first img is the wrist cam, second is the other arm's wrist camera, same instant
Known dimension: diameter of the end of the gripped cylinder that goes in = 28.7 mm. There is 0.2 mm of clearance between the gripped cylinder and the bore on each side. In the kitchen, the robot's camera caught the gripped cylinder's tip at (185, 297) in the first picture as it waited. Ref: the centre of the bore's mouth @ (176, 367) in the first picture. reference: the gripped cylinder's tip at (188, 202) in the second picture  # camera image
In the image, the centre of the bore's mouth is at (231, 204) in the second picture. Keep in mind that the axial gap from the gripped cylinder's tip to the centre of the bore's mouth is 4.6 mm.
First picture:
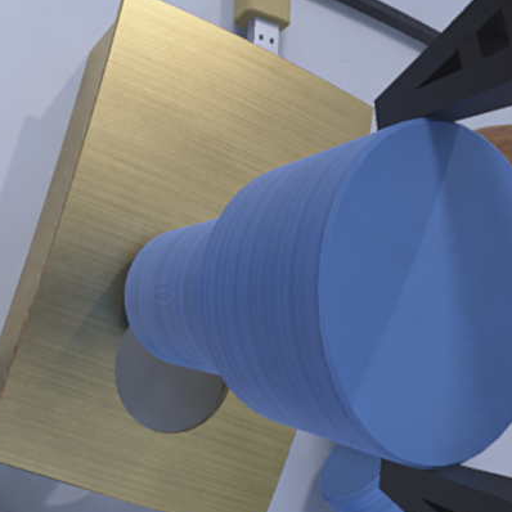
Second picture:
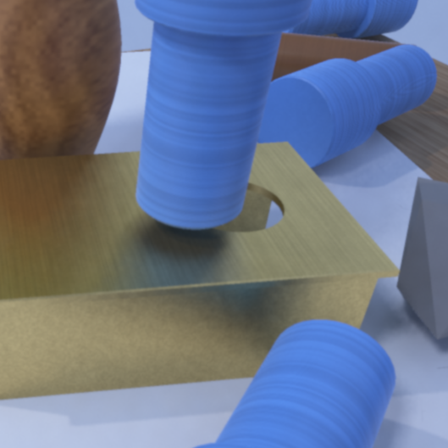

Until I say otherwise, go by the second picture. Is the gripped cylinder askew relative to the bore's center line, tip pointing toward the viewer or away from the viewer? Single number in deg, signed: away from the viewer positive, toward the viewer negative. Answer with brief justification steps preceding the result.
If it were straight, the gripped cylinder would be seen about 60° from end-on
It's seen about 59° from end-on
Its tail end leans 60 - 59 = 1° toward the viewer, so its tip points away from the viewer
=> 1
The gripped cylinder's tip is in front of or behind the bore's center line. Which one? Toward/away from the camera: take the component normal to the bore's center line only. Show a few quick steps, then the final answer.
The second picture: tip at (188, 202), bore at (231, 204)
The first picture: tip at (185, 297), bore at (176, 367)
Let g be the gap along the axis, d the offset away from the second picture's camera, and s the offset to the right in the second picture
s ≈ -11.7 mm
In the second picture it looks -1.1 mm out along the axis: 0.87 g + 0.49 d + 0.02 s = -1.1
In the first picture it looks -1.3 mm out along the axis: 0.41 g + 0.81 d - 0.42 s = -1.3
Solving: g = 4.7 mm, d = -10.0 mm
=> in front
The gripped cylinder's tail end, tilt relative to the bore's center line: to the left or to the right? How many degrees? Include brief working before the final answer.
Tip at (188, 202)
50 mm back along its center line: (219, 10)
If it were straight, that would be at (215, 8)
The difference has a component of 4.8 px to the right
At about 4.53 px/mm, that's 4.8 / 4.53 = 1.1 mm
Its tail end leans asin(1.1 / 50) = 1° that way, so its tip points to the left
=> right, 1°
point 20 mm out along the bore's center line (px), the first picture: (216, 377)
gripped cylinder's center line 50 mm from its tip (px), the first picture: (308, 295)
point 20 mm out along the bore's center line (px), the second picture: (243, 138)
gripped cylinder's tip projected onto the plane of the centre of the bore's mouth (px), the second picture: (186, 217)
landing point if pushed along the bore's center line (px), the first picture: (177, 297)
